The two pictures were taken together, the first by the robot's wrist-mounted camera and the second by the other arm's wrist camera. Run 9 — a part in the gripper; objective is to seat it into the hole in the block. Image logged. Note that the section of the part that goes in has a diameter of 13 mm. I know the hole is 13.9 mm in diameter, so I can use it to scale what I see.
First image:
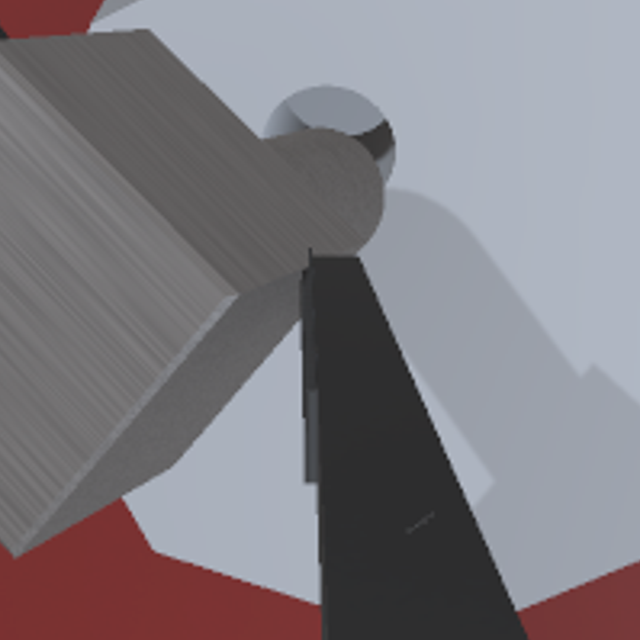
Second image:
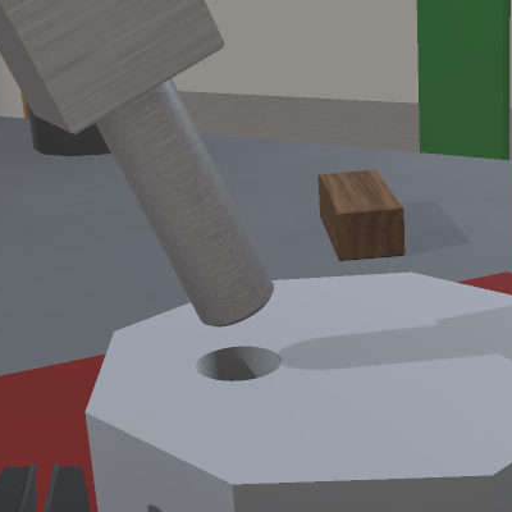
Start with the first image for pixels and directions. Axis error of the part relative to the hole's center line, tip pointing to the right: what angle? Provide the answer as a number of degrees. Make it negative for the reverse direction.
17.6
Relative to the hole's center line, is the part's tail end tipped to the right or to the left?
Left
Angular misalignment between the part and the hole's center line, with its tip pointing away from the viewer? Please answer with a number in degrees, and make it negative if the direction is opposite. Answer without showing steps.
12.4
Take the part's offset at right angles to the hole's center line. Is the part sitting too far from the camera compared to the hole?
Yes
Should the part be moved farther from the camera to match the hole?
No
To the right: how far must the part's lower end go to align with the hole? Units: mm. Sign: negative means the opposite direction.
-0.4
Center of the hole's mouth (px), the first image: (328, 149)
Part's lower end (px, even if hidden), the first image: (324, 193)
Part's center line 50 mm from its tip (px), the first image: (109, 262)
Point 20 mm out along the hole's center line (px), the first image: (313, 226)
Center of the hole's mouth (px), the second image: (238, 363)
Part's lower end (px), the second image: (238, 305)
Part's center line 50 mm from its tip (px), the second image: (93, 22)
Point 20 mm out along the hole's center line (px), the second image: (229, 245)
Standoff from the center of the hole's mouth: 9.9 mm
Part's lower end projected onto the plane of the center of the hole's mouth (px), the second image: (243, 363)
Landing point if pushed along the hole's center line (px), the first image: (331, 156)
